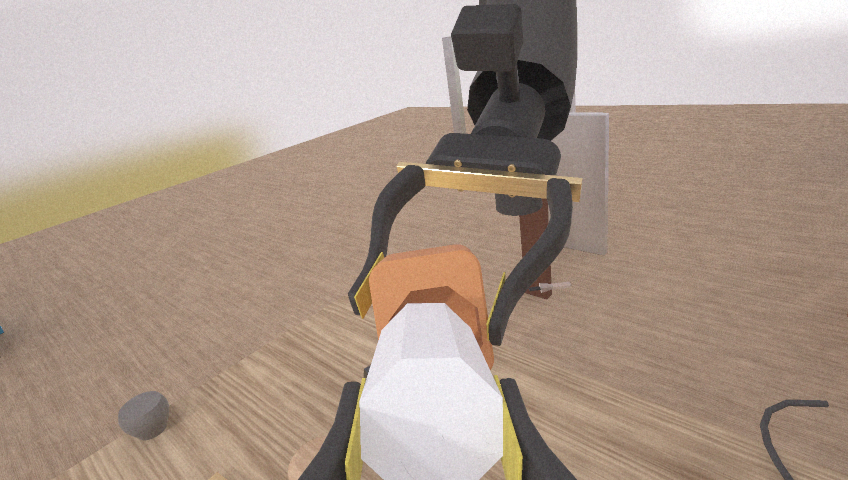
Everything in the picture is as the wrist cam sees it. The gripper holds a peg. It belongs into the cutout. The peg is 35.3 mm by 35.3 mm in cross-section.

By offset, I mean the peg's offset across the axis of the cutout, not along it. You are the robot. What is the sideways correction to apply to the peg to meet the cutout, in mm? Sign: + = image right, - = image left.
+3.7 mm
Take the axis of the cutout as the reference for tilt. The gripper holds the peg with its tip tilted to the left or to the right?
The tip is tilted to the left.
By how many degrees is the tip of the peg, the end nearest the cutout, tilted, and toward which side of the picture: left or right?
2° to the left
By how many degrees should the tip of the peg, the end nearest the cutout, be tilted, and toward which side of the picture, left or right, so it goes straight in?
2° to the right
